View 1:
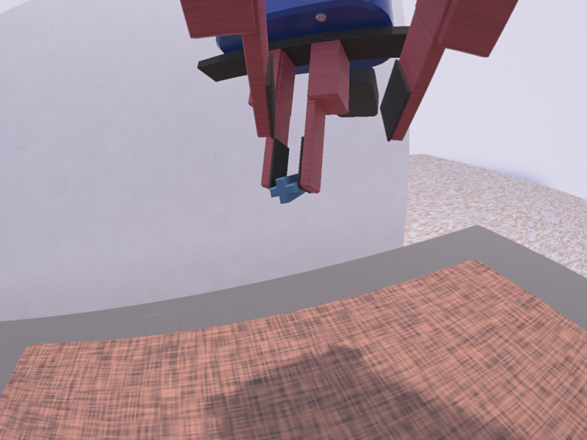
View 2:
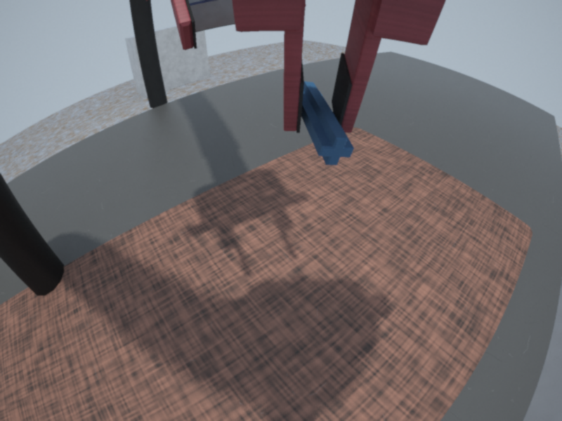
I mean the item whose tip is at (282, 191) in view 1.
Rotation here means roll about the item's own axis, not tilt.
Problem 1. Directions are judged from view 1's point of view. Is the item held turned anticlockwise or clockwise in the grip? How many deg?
anticlockwise, 10.3°
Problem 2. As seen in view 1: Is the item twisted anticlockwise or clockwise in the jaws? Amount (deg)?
anticlockwise, 10.3°
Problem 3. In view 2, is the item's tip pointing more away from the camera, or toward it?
away
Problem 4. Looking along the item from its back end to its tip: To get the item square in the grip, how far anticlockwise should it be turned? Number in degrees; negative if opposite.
+10.3
